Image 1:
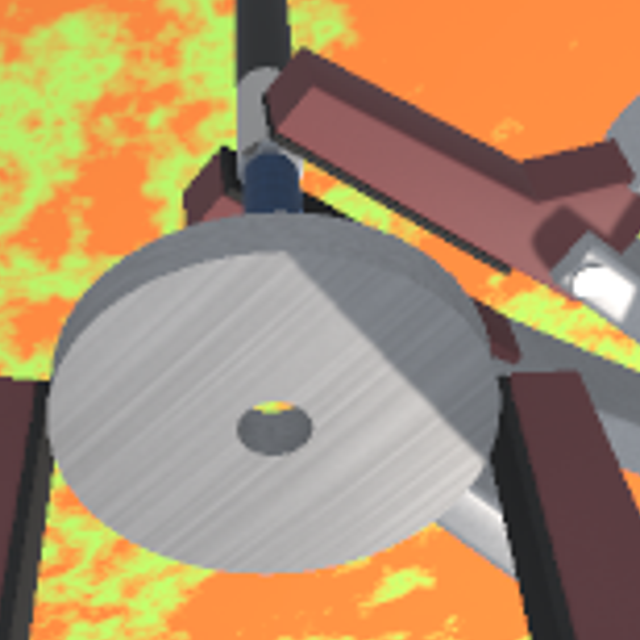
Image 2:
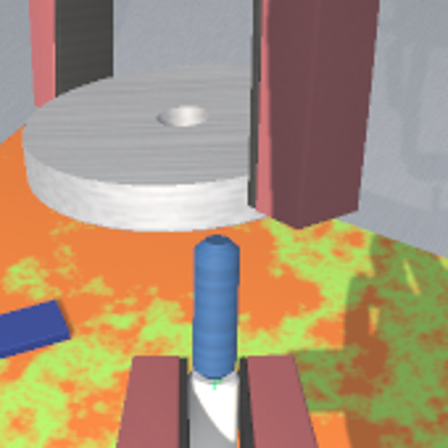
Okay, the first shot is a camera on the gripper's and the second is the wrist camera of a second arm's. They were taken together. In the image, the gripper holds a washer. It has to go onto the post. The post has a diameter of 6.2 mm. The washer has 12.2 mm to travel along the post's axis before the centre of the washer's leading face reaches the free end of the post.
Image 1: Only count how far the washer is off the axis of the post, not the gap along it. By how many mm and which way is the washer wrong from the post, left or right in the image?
0.9 mm left
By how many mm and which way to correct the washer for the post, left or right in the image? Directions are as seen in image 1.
0.9 mm right
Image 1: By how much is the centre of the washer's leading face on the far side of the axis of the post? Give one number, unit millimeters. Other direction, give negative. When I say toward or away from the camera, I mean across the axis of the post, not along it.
4.6
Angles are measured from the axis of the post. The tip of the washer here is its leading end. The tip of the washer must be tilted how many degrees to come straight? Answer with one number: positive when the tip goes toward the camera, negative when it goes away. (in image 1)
-7°
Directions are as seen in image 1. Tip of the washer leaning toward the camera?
Yes
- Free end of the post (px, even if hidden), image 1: (276, 273)
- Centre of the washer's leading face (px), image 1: (272, 385)
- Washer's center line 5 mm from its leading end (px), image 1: (274, 423)
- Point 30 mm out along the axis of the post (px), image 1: (287, 469)
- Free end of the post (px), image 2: (217, 239)
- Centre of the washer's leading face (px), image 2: (187, 158)
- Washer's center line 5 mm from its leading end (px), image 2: (184, 122)
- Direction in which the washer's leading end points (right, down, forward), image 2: [0.07, 0.95, 0.30]
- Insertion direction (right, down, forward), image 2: [-0.01, 0.98, 0.22]
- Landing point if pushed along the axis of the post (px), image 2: (186, 246)
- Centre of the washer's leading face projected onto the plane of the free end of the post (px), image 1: (268, 312)
